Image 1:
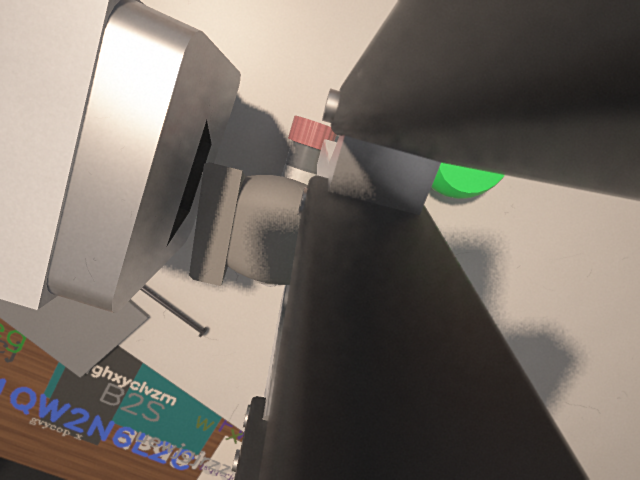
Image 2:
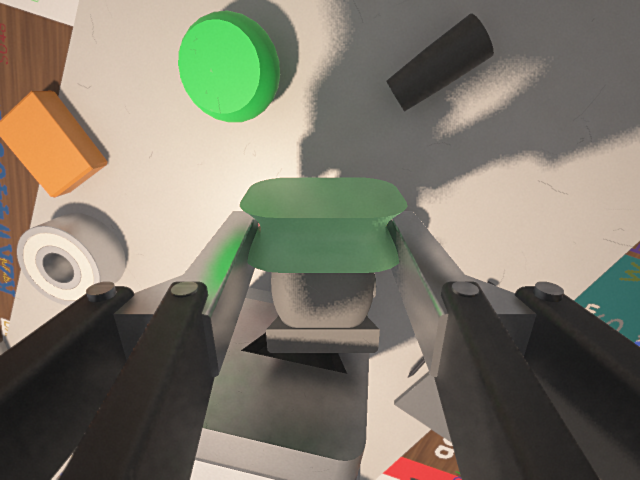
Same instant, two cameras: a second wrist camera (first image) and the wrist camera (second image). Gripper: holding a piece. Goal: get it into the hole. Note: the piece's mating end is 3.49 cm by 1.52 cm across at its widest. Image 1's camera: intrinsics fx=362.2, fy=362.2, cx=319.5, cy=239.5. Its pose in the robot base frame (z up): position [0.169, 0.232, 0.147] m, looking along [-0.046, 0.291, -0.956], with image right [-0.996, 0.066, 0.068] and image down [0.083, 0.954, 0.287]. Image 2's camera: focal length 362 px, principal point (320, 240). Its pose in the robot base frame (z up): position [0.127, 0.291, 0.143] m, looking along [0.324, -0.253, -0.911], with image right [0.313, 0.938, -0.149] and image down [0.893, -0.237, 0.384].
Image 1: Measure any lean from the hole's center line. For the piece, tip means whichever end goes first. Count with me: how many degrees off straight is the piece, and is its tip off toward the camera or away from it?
4 degrees, away from the camera.
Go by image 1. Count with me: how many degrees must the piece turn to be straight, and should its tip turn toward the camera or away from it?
4 degrees, toward the camera.
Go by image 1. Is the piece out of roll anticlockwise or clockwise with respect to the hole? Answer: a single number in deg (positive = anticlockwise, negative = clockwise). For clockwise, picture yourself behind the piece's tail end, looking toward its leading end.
9
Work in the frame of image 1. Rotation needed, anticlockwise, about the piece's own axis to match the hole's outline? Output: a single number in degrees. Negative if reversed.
-9
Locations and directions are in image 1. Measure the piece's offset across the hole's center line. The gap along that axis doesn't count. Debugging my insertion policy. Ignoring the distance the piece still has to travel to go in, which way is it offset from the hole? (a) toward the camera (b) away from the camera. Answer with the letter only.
b
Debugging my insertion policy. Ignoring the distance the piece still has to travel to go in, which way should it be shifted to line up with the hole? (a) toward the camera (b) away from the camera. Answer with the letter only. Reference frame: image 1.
a
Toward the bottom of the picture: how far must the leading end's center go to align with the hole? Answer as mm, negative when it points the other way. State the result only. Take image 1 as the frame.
-7.3
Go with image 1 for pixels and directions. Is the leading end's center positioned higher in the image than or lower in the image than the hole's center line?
lower
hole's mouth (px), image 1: (193, 182)
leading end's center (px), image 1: (203, 214)
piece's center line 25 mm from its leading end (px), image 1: (289, 234)
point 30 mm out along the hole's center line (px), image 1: (294, 221)
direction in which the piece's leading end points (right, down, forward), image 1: [-0.97, -0.24, -0.11]
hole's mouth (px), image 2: (298, 346)
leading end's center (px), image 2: (322, 337)
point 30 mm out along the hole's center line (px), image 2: (308, 270)
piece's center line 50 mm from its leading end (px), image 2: (323, 195)
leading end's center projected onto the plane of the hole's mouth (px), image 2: (320, 350)
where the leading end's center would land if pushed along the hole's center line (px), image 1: (185, 207)
